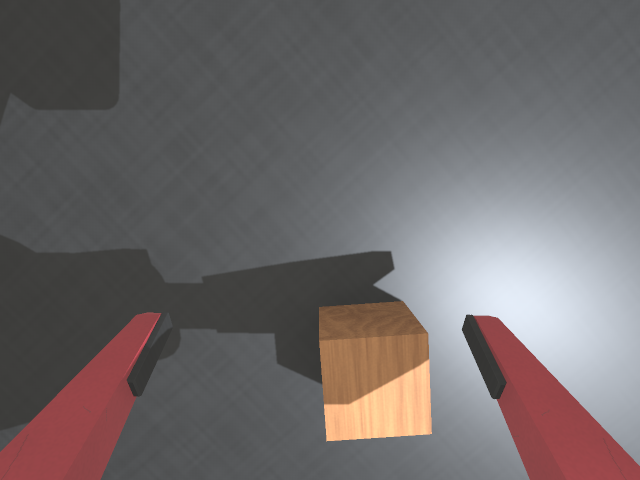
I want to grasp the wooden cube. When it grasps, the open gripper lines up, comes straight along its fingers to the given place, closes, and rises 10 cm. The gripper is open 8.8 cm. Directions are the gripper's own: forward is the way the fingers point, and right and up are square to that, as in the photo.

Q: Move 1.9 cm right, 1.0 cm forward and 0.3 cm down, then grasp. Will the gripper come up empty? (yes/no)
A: yes
